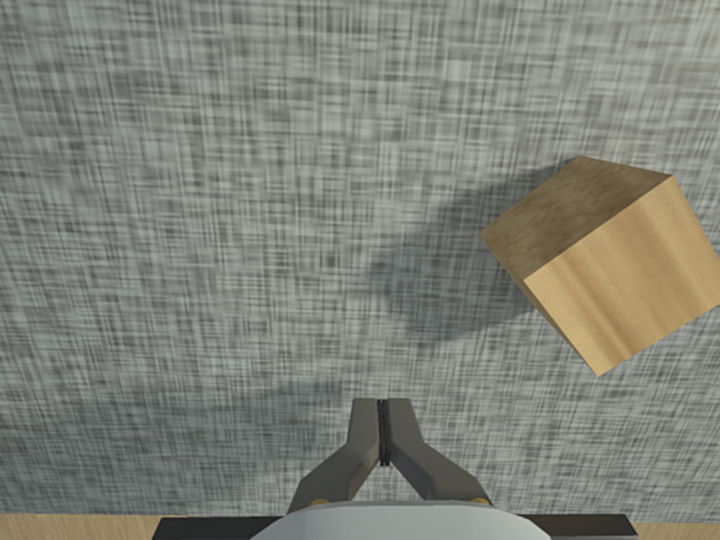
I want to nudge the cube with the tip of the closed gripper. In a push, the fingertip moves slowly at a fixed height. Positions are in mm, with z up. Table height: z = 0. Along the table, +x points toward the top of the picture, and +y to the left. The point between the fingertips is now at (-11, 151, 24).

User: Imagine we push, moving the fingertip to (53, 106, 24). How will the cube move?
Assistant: It slides, and turns clockwise by about 35° (seen from above).
